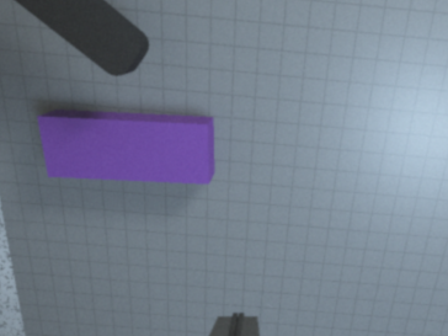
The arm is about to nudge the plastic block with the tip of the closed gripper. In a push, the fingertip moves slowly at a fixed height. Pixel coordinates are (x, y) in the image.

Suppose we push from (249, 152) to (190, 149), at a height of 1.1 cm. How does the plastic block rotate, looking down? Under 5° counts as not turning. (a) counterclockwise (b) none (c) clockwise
b
